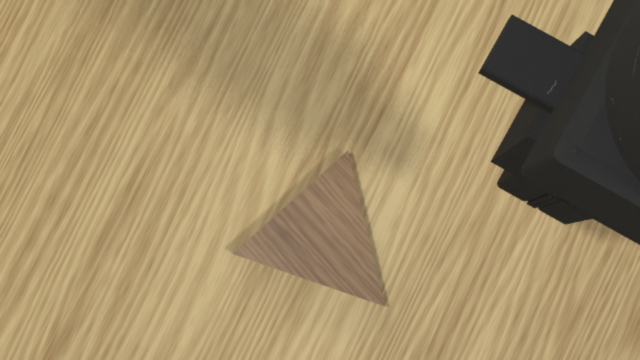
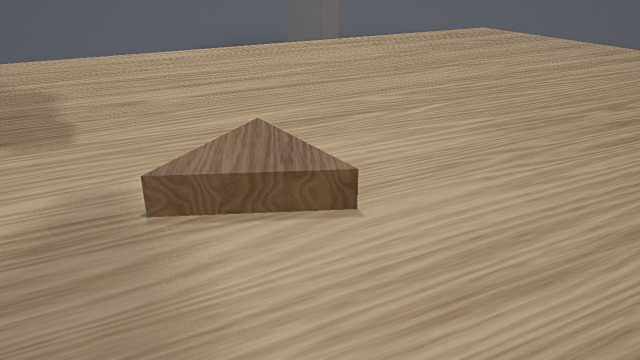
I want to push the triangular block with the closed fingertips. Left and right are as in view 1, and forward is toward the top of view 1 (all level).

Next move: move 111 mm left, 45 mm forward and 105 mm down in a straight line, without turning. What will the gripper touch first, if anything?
Nothing
